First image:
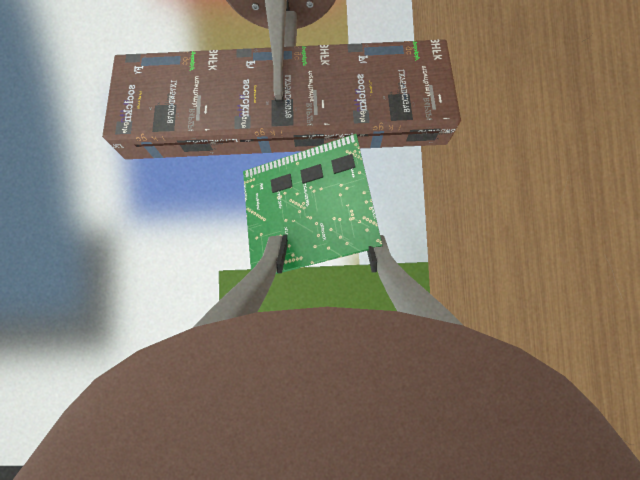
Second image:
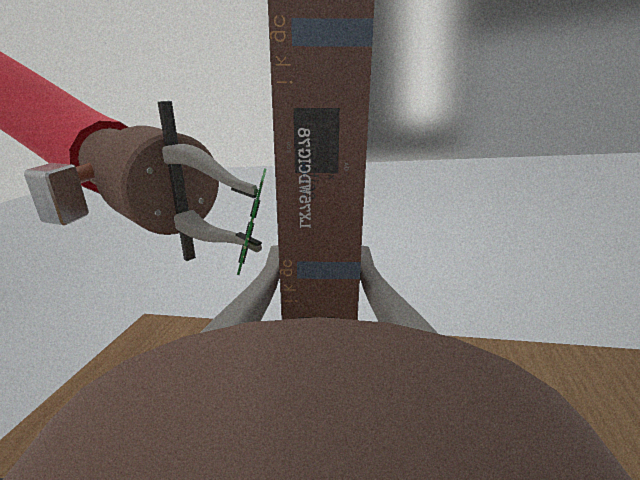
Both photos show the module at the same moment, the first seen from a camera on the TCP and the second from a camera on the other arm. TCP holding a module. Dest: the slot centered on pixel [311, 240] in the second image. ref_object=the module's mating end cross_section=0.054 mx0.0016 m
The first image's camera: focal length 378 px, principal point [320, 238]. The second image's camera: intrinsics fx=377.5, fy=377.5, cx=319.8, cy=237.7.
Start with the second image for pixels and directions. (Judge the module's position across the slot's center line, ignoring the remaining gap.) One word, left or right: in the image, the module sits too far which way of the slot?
left
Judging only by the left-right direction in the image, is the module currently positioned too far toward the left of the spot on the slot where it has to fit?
Yes
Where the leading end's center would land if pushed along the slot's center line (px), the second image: [238, 253]
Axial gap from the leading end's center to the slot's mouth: 29 mm
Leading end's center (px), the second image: [249, 229]
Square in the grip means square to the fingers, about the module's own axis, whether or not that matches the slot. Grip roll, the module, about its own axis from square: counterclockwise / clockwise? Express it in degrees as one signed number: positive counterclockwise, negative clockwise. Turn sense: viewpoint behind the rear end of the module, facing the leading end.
17
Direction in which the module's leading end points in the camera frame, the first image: [-0.15, -0.90, 0.40]
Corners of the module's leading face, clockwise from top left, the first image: [244, 170], [354, 133], [355, 136], [246, 172]
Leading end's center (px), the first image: [298, 153]
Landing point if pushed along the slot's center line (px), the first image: [296, 98]
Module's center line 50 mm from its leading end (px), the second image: [255, 208]
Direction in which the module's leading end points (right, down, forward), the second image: [0.11, 0.29, -0.95]
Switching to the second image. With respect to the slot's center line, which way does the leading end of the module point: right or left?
Right
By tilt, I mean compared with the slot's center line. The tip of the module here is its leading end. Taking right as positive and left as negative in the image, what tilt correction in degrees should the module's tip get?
-4°
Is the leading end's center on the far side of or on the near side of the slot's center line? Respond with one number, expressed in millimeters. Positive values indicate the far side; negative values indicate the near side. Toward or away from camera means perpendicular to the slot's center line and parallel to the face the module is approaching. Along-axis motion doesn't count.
16
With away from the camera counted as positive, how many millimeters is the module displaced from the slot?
16 mm
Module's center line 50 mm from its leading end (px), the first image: [313, 257]
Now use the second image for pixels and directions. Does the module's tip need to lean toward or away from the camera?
It needs to lean away from the camera.
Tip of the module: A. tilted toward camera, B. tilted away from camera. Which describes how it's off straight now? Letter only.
A
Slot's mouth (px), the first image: [289, 138]
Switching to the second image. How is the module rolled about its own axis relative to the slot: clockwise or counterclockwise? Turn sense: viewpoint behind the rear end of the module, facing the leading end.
Counterclockwise
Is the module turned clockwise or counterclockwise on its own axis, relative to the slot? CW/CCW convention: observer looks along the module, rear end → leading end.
Counterclockwise
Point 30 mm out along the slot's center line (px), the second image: [312, 217]
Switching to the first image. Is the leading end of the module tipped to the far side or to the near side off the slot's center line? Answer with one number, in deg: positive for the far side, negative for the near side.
7
